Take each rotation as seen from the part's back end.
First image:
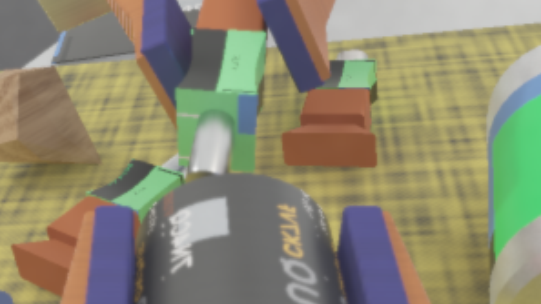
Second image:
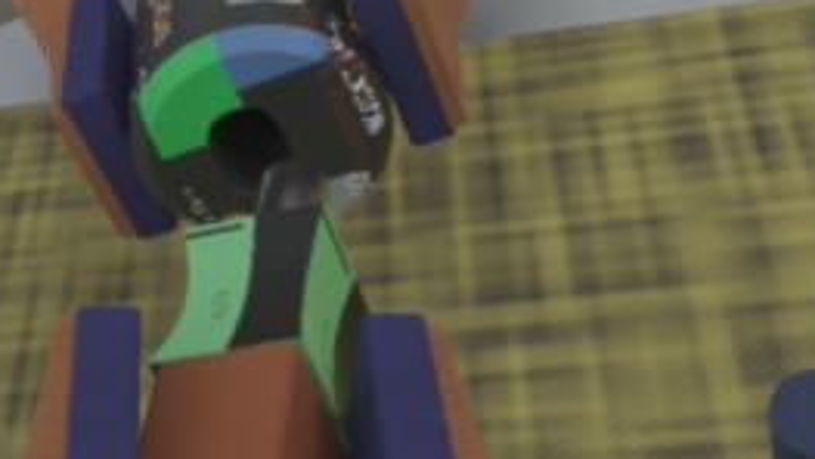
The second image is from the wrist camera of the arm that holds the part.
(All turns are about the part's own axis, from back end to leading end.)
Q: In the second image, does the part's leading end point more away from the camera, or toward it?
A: away
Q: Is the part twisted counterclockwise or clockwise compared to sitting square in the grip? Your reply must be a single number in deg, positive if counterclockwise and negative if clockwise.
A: 24
